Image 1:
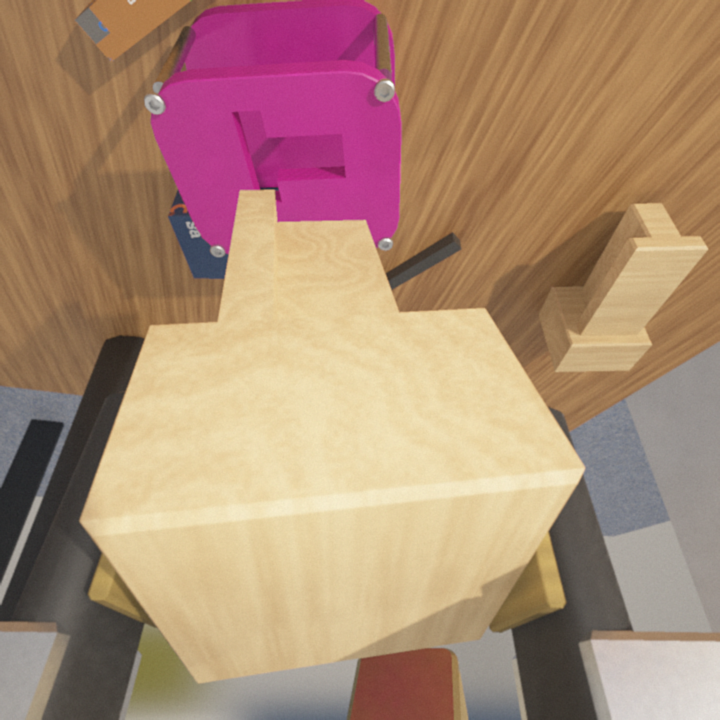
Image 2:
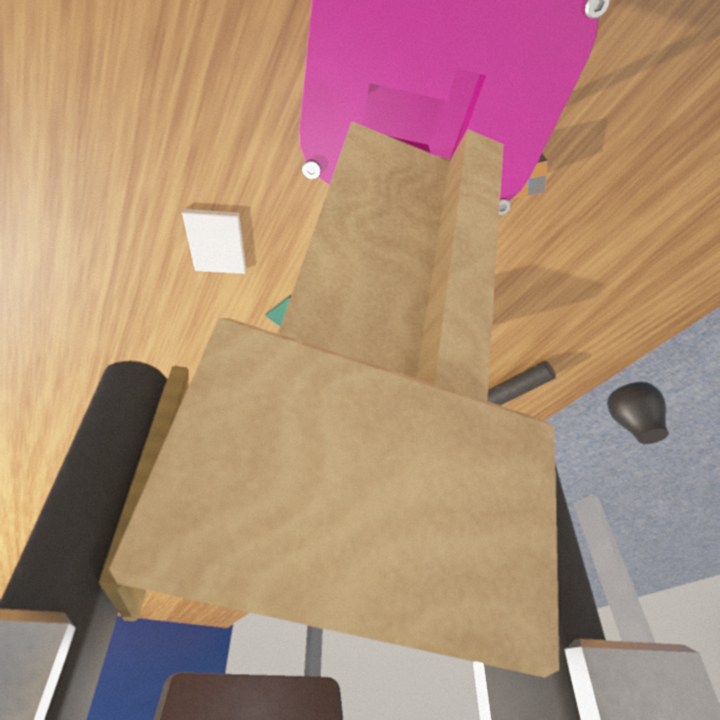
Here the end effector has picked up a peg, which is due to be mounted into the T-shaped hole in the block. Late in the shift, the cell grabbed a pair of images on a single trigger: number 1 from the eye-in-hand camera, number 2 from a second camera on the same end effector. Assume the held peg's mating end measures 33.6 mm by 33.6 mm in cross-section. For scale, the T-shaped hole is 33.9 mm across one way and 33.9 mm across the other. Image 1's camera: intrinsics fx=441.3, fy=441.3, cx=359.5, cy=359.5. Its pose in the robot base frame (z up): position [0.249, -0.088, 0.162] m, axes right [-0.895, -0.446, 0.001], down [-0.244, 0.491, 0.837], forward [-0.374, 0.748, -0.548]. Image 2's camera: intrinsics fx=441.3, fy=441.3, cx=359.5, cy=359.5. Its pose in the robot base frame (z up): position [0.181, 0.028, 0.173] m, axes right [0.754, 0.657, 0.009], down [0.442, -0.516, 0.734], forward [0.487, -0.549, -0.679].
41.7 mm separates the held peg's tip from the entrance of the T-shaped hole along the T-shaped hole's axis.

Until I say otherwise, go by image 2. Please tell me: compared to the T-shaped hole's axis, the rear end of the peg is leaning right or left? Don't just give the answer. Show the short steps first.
Tip at (407, 172)
50 mm back along its center line: (370, 336)
If it were straight, that would be at (430, 299)
The difference has a component of 70.2 px left
At about 5.35 px/mm, that's 70.2 / 5.35 = 13.1 mm
Its rear end leans asin(13.1 / 50) = 15° that way, so its tip points right
Answer: left

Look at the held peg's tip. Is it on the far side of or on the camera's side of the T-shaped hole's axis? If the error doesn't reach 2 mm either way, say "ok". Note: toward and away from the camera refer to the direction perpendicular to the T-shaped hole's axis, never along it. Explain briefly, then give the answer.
Image 2: tip at (407, 172), T-shaped hole at (415, 122)
Image 1: tip at (307, 246), T-shaped hole at (294, 159)
Let g be the gap along the axis, d the offset away from image 2's camera, and s the offset to the right in image 2
s ≈ -5.2 mm
In image 2 it looks 9.9 mm out along the axis: 0.34 g + 0.94 d + 0.04 s = 9.9
In image 1 it looks 22.2 mm out along the axis: 0.55 g - 0.58 d + 0.6 s = 22.2
Solving: g = 41.5 mm, d = -4.3 mm
Answer: camera's side

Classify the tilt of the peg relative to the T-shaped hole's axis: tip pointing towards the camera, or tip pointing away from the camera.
towards

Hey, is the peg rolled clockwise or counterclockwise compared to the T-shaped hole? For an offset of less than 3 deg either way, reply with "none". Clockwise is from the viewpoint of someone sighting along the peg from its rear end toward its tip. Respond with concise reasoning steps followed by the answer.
Across its tip, its midline runs from (348, 149) to (462, 194)
Matched to the T-shaped hole, that would run from (347, 154) to (465, 189)
So it's rolled about 6° clockwise
Answer: clockwise
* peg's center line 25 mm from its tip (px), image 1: (312, 291)
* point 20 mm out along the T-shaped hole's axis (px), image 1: (289, 196)
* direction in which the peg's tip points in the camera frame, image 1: [-0.14, -0.65, 0.75]
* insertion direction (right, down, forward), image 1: [0.00, -0.84, 0.55]
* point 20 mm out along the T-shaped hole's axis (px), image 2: (422, 148)
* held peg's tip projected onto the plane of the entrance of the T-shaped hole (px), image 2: (396, 113)
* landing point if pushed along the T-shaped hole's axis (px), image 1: (314, 162)
